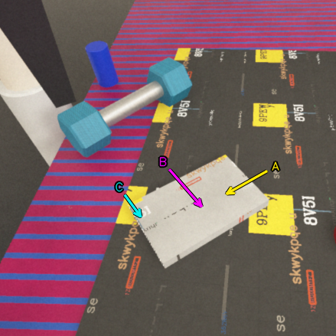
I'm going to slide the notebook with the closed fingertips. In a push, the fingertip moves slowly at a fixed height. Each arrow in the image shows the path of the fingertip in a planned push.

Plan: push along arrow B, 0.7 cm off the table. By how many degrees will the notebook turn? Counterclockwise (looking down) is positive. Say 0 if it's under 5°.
0
